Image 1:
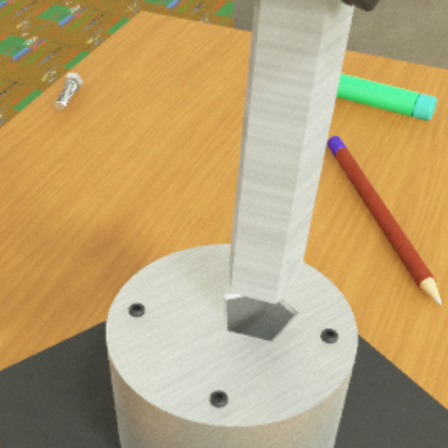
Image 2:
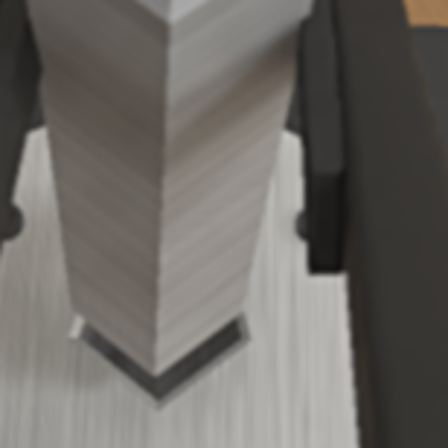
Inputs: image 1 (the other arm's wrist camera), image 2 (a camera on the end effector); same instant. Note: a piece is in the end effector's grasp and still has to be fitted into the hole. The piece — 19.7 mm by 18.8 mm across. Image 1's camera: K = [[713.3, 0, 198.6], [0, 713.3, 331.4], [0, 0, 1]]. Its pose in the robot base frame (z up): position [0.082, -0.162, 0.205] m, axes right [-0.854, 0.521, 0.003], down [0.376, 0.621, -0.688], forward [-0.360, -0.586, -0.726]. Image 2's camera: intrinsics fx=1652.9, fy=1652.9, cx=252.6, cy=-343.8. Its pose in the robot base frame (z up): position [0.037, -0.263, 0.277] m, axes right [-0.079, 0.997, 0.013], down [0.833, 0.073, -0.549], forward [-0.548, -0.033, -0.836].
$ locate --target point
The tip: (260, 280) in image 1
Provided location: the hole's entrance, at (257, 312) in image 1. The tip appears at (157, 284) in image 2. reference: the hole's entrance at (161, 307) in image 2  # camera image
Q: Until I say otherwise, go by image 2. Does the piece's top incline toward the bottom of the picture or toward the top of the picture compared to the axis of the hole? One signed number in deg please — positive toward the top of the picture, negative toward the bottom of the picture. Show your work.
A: Tip at (157, 284)
50 mm back along its center line: (163, 150)
If it were straight, that would be at (138, 158)
The difference has a component of 7.9 px toward the top of the picture
At about 10.87 px/mm, that's 7.9 / 10.87 = 0.7 mm
Its top leans asin(0.7 / 50) = 1° that way, so its tip points toward the bottom of the picture
Answer: +1
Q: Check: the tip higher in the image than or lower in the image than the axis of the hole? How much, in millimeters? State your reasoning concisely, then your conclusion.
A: Tip at (157, 284), hole at (161, 307)
Gap along the axis ≈ 12.3 mm
Pushed straight in, it lands at (161, 307)
Its miss has a component of 0.7 px toward the top of the picture
Scale that way ≈ 8.52 px/mm
Offset = 0.7 / 8.52 = 0.1 mm
Answer: Higher, 0.1 mm
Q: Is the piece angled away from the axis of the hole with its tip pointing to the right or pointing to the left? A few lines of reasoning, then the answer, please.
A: Tip at (157, 284)
50 mm back along its center line: (163, 150)
If it were straight, that would be at (138, 158)
The difference has a component of 24.5 px to the right
At about 10.85 px/mm, that's 24.5 / 10.85 = 2.3 mm
Its top leans asin(2.3 / 50) = 3° that way, so its tip points to the left
Answer: Left
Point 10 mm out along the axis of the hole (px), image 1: (259, 286)
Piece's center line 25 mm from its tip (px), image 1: (271, 206)
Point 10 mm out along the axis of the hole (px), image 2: (158, 289)
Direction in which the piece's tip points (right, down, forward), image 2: [-0.06, 0.56, 0.83]
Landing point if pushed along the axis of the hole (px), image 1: (257, 312)
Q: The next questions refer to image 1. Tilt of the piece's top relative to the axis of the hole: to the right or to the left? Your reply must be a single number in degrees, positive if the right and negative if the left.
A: +2
